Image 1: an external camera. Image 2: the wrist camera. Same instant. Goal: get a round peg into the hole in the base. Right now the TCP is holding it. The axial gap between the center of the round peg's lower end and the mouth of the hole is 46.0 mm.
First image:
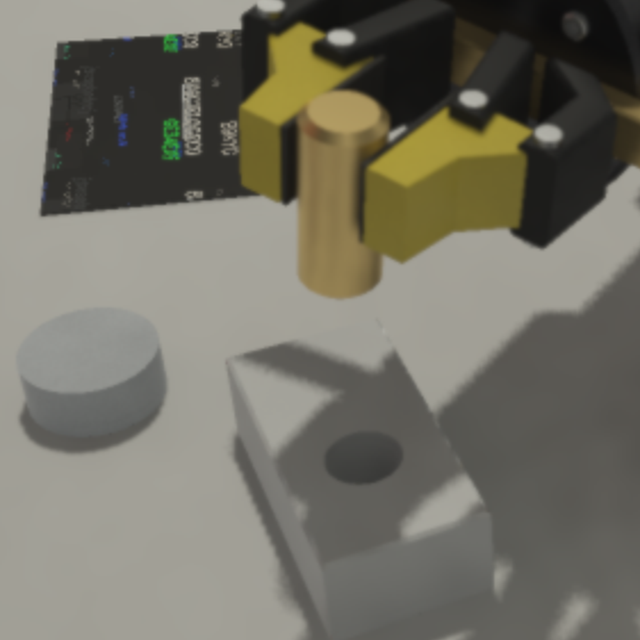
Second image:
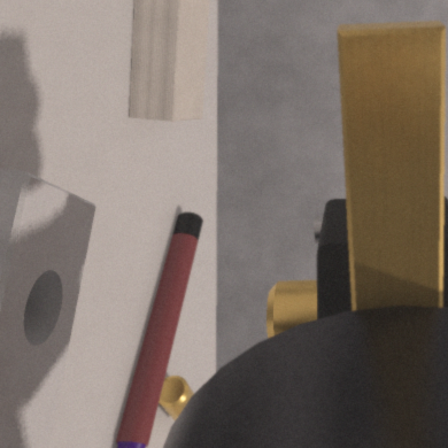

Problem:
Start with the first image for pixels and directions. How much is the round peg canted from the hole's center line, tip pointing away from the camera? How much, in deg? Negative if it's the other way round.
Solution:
5
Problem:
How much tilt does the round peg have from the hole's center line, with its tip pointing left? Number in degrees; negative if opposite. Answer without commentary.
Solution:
6
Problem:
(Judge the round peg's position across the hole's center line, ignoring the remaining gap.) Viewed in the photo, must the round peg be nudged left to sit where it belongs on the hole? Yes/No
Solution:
No
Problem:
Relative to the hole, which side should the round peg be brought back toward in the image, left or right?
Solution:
Right
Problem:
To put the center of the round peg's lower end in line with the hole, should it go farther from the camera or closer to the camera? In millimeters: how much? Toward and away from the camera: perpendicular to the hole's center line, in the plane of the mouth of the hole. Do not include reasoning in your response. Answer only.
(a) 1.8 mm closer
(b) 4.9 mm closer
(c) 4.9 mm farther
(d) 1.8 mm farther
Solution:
d
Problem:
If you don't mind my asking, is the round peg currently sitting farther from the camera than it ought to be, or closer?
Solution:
closer
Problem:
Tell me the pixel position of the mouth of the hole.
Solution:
(363, 457)
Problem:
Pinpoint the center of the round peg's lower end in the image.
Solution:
(340, 277)
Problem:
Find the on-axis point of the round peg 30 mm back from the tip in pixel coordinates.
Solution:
(343, 144)
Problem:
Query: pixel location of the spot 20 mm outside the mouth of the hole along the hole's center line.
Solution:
(355, 380)
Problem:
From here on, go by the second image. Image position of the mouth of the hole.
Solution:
(44, 307)
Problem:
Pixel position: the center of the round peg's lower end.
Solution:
(271, 316)
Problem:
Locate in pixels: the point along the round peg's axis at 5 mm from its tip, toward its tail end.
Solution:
(295, 316)
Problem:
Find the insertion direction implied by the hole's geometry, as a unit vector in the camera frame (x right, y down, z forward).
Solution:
[-1.00, -0.09, -0.04]
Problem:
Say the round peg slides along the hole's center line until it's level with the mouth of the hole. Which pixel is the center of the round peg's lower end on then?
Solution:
(48, 299)
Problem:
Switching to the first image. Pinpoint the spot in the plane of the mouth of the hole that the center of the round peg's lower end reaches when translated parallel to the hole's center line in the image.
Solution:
(360, 464)
